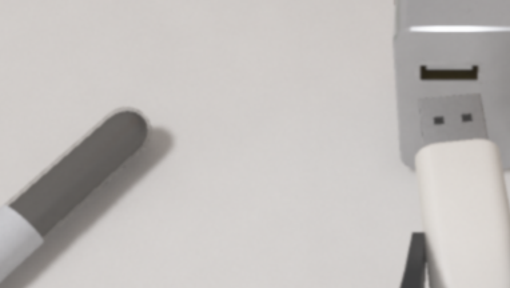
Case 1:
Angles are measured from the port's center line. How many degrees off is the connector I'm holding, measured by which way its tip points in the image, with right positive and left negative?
-6°
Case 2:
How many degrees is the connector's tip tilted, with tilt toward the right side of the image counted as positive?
-6°
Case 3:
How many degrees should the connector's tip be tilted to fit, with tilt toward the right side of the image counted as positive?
6°
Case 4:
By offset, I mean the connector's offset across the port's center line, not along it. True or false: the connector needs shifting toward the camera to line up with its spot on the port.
False
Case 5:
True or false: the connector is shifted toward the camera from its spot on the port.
True
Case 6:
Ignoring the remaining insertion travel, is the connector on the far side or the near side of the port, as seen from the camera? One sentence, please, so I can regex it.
It is on the near side.
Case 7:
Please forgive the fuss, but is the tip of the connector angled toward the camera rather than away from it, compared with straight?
Yes
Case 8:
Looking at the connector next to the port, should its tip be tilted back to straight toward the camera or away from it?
Its tip should be tilted back away from the camera.
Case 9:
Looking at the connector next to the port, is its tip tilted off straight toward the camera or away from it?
Its tip is tilted off toward the camera.
